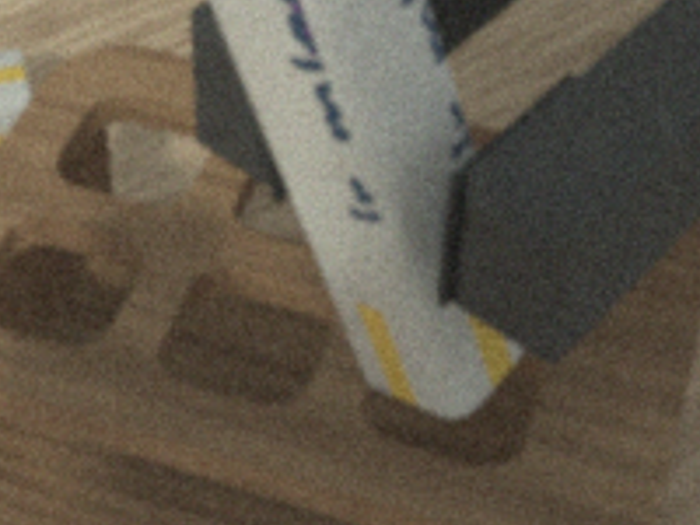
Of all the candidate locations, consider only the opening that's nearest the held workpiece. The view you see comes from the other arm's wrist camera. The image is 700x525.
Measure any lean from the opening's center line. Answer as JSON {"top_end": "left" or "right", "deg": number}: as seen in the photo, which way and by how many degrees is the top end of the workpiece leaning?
{"top_end": "left", "deg": 19.2}
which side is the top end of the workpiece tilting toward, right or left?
left
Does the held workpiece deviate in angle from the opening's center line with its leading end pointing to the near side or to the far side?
near side
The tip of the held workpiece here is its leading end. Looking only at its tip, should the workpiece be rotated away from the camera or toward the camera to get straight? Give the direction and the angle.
Away from the camera, 2.2°
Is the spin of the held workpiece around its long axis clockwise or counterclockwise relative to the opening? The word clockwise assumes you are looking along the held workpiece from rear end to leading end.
clockwise
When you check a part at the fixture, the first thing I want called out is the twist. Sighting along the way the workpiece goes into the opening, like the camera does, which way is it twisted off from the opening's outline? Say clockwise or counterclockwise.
clockwise
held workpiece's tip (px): [449, 354]
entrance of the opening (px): [453, 390]
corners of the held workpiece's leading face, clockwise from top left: [437, 289], [544, 329], [462, 426], [355, 379]
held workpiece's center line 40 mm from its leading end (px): [343, 67]
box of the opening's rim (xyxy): [350, 311, 552, 477]
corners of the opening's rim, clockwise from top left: [398, 311], [552, 352], [514, 477], [350, 429]
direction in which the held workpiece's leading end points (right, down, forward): [0.32, 0.75, 0.57]
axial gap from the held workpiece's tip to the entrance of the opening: 0.006 m
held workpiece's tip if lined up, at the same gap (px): [458, 356]
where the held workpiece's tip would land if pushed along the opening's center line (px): [444, 388]
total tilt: 19.3°
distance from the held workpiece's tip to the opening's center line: 0.001 m
